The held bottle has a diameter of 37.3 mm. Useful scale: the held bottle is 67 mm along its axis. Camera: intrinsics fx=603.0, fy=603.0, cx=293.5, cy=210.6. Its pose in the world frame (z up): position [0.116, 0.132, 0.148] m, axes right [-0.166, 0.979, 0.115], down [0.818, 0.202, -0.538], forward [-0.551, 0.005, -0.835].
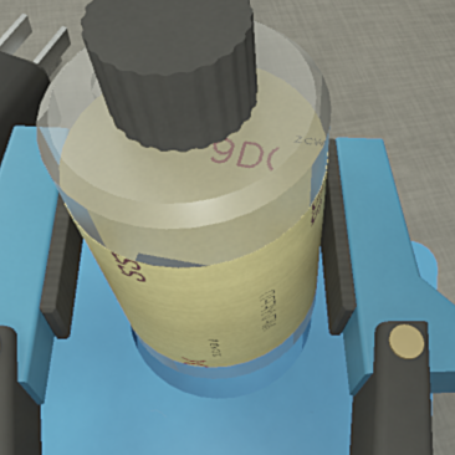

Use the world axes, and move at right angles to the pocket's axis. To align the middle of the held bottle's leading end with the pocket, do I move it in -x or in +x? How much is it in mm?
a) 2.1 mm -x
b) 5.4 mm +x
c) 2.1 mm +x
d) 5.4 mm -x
a
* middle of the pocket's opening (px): [222, 307]
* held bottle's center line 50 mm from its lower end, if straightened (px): [230, 127]
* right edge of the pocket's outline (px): [311, 309]
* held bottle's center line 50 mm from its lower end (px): [188, 120]

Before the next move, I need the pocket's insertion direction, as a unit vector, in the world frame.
[0.00, 0.00, -1.00]

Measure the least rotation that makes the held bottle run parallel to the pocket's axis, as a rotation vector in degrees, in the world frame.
[-6, 0, 0]

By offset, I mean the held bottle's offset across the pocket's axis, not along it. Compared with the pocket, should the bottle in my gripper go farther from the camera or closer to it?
It should go farther from the camera.
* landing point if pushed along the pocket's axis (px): [222, 316]
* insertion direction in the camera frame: [-0.12, 0.54, 0.83]
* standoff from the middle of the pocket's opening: 13.2 mm

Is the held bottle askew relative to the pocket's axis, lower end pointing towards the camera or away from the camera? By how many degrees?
towards, 1.3°

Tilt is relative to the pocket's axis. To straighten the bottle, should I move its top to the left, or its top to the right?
Top to the right

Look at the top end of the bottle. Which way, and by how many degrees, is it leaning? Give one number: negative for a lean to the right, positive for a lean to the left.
+6.3°
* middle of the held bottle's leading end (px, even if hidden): [223, 290]
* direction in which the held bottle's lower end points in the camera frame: [-0.01, 0.56, 0.83]
